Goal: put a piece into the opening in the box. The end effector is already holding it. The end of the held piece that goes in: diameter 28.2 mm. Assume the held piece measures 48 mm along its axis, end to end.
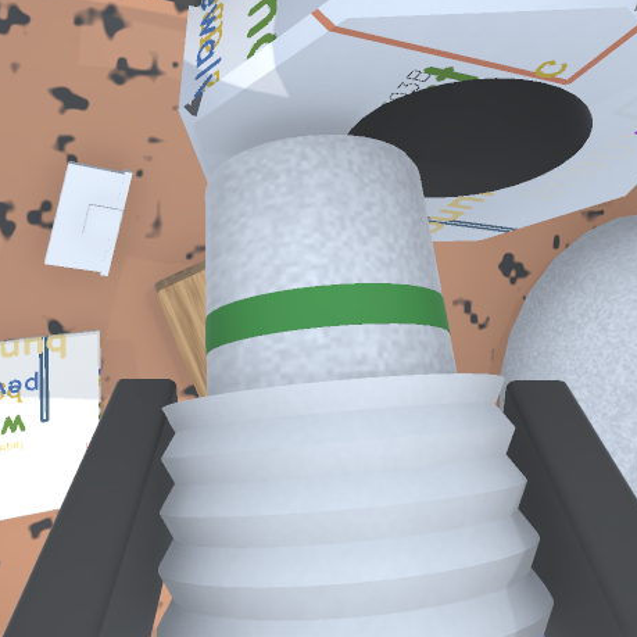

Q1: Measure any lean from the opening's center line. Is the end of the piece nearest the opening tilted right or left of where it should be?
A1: left

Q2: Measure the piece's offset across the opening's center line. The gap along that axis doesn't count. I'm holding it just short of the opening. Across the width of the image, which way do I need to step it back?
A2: To the right.

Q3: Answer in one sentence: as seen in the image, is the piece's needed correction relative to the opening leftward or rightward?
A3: Its needed correction is rightward.

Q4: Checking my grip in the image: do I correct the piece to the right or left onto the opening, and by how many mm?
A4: Right, 20.2 mm

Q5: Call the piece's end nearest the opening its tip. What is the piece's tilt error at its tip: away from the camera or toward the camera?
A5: The tip is off by 3° toward the camera.
